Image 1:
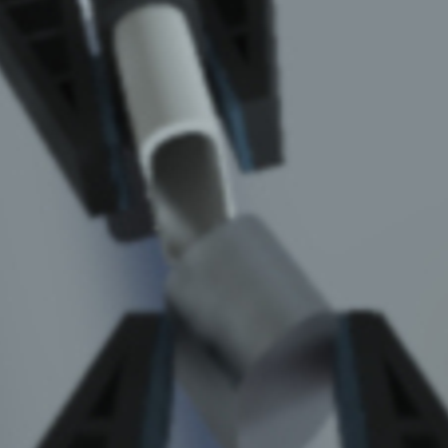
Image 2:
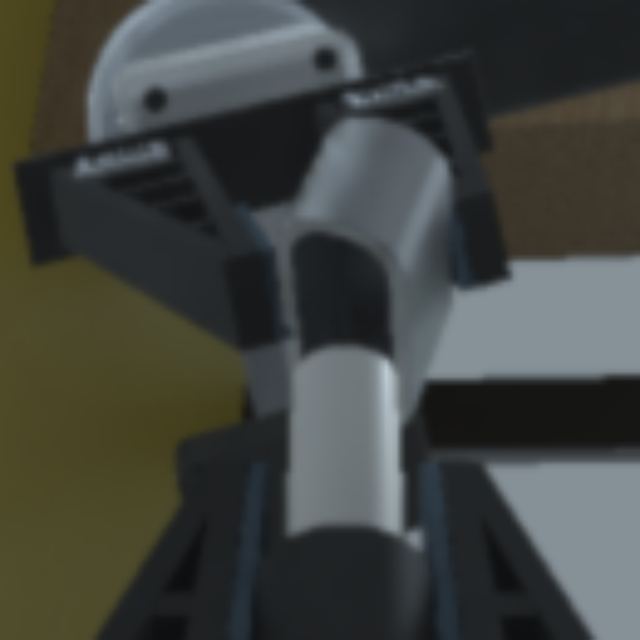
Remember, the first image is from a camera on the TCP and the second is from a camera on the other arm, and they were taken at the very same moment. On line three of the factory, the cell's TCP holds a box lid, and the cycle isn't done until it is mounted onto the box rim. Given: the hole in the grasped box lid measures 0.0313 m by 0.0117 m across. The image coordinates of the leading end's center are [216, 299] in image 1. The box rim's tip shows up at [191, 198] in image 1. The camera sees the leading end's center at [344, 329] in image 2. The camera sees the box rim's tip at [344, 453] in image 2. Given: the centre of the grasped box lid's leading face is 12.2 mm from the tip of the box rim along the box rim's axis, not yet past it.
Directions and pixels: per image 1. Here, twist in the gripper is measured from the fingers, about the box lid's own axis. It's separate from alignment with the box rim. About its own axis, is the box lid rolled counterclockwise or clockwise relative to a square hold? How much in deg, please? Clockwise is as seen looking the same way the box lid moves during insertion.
Counterclockwise, 1 deg
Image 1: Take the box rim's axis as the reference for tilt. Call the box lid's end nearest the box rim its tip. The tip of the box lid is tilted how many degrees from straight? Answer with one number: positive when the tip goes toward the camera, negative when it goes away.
+9°
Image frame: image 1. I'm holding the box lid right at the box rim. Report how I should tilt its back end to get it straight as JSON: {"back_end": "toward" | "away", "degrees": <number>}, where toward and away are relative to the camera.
{"back_end": "toward", "degrees": 9}
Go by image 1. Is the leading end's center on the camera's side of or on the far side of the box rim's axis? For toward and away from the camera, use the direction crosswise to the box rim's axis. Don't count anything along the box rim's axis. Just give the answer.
Far side
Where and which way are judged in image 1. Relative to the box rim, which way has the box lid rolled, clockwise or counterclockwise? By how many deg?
Clockwise, 2 deg
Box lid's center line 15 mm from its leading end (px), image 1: [285, 393]
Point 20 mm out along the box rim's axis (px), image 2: [344, 317]
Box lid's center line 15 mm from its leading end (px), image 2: [387, 231]
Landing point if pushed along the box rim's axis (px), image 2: [344, 415]
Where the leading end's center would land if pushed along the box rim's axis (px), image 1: [196, 225]
